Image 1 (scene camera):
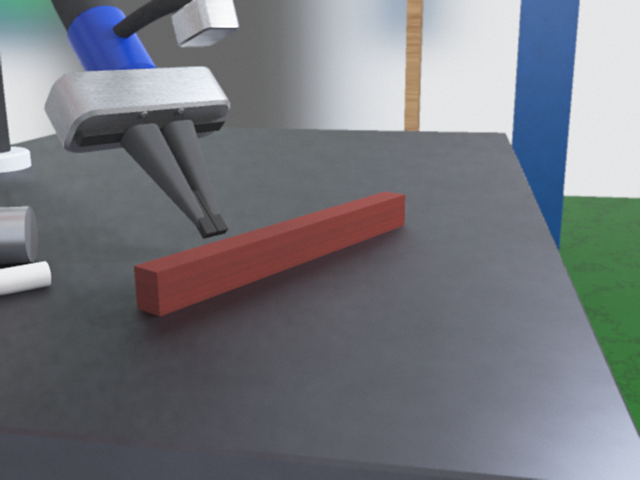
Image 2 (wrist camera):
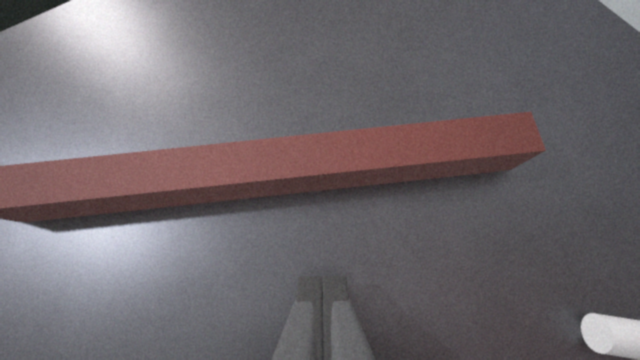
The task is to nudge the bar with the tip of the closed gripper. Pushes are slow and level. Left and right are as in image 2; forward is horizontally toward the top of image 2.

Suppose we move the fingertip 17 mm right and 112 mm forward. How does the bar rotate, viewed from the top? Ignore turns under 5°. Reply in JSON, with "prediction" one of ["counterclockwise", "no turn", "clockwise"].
{"prediction": "counterclockwise"}

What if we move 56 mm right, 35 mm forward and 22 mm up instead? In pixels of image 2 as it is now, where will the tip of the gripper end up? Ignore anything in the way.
[454, 195]
